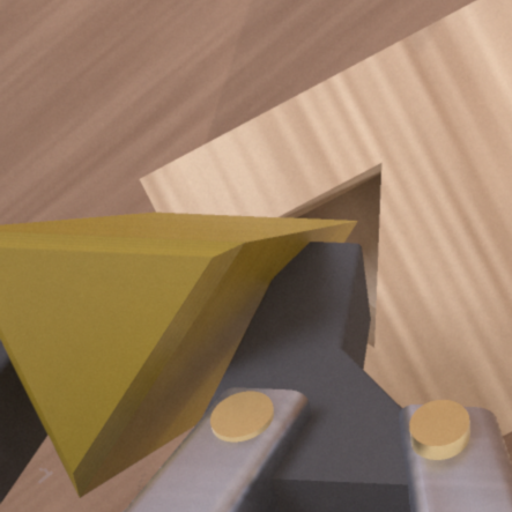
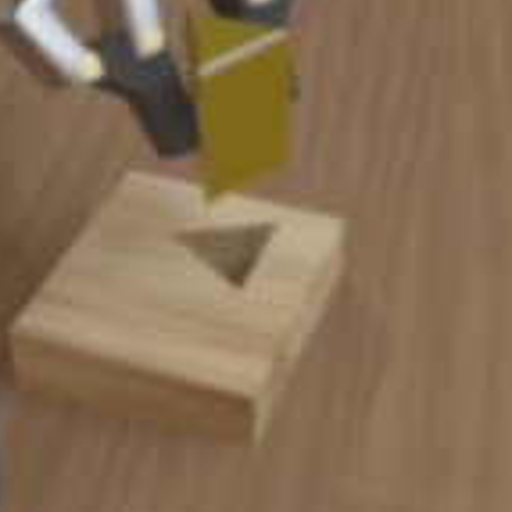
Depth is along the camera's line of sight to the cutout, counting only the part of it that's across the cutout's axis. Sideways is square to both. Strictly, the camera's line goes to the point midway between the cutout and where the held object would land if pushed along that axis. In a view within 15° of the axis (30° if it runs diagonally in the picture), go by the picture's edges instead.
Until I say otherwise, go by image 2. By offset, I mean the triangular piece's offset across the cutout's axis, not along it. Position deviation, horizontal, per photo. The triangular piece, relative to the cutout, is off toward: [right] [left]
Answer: Right

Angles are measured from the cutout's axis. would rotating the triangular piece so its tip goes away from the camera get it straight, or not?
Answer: no

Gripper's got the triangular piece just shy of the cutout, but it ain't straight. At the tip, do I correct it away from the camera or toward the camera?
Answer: Toward

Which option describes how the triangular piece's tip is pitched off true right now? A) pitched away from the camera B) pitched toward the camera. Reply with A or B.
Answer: A

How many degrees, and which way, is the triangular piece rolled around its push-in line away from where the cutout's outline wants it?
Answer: 30° clockwise.

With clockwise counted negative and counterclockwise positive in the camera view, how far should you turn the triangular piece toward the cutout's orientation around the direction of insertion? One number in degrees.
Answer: +30°
